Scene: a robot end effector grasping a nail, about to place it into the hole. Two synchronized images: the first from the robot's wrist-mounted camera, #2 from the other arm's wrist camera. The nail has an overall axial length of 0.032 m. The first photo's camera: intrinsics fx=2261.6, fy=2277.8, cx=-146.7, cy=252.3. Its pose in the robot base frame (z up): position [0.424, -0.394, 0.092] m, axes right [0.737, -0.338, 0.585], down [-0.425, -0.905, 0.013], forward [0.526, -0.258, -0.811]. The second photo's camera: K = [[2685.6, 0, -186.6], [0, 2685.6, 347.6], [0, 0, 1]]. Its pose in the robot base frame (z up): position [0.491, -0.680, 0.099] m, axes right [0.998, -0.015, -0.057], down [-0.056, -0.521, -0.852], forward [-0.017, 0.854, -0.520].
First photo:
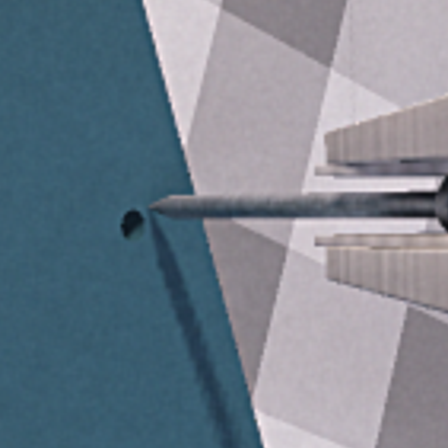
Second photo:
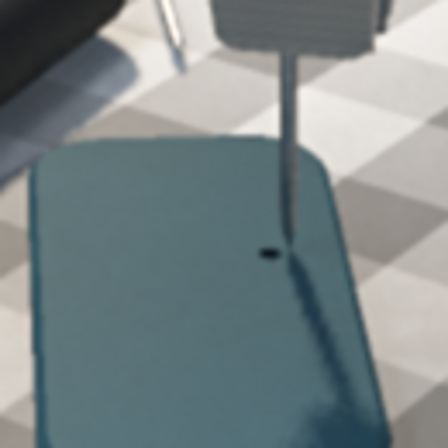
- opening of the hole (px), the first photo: (133, 226)
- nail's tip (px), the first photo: (149, 207)
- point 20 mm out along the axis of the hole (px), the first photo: (329, 227)
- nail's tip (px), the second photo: (289, 247)
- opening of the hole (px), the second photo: (270, 253)
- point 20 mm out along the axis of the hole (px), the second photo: (276, 74)
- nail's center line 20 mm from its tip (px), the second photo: (288, 67)
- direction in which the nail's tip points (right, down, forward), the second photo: [0.09, 0.86, 0.50]
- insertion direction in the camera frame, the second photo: [0.06, 0.85, 0.52]
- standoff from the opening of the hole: 0 mm
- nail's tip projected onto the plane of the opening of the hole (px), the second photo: (289, 249)
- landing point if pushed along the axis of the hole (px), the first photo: (148, 207)

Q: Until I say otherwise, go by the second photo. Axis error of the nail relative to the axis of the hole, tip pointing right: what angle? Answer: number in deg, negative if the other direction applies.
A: 2

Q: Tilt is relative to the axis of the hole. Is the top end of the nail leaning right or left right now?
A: Left

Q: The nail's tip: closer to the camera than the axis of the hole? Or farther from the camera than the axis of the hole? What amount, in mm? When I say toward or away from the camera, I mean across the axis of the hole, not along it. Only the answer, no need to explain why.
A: farther, 1 mm

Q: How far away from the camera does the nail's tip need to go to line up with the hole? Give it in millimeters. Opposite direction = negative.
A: -1
